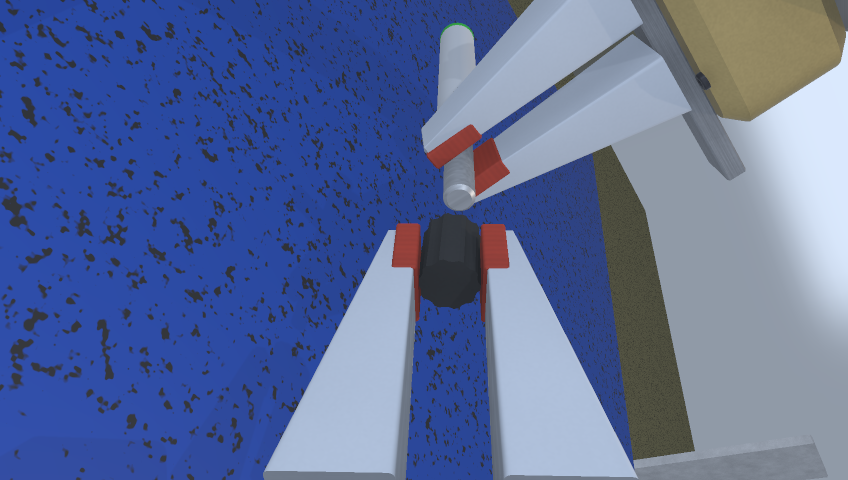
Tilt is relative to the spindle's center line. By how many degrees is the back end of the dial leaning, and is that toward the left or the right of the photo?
3°, toward the left.
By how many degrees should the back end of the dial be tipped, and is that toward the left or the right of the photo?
3°, toward the right.
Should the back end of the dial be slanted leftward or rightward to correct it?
It should be slanted rightward.
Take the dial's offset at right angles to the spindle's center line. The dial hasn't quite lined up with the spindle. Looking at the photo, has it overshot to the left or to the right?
It has overshot to the left.
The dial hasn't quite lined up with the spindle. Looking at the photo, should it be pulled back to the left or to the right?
It should be pulled back to the right.
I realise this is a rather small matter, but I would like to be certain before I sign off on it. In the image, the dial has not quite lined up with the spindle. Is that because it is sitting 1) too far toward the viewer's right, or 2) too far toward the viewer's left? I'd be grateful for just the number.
2
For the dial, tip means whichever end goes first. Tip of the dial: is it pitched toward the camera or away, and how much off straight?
Away, 2°
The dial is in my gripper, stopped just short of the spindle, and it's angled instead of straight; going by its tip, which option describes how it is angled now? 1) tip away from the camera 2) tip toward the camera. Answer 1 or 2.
1
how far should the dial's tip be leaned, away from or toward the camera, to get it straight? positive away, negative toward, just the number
-2°
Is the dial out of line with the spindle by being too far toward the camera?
No
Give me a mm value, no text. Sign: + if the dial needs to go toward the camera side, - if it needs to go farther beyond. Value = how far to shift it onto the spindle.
0.9
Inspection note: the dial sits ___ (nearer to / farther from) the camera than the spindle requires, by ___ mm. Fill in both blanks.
Farther from, 0.9 mm
